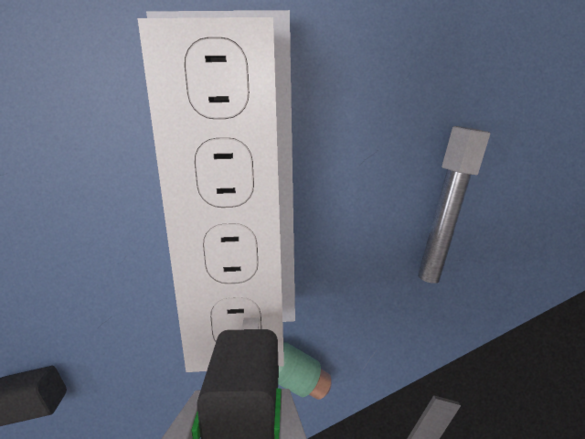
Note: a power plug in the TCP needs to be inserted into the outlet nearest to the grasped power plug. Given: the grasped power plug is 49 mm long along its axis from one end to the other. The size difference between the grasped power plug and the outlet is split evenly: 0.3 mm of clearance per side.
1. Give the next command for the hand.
Swing the power plug's back end 4.4° to the right and 2.8° further from the camera, pivoting on its tip. Move the power plug 6.8 mm to the left and 2.2 mm nearer to the camera. Then guide it straight in.
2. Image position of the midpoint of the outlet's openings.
[236, 324]
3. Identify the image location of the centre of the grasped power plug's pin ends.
[252, 332]
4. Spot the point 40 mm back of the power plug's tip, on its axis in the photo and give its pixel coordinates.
[240, 403]
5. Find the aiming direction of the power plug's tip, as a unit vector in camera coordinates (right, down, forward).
[0.00, -0.29, 0.96]
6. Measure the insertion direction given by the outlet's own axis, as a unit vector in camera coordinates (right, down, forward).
[-0.07, -0.34, 0.94]
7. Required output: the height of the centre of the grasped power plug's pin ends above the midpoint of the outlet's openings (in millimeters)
2.1 mm
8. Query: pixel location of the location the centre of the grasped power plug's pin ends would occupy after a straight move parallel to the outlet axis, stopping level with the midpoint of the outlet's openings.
[252, 329]
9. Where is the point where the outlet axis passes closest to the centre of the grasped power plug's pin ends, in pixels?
[236, 327]
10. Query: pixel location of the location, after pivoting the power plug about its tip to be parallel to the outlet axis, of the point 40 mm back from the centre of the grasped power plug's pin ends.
[249, 409]
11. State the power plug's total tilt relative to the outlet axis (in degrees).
5.2°
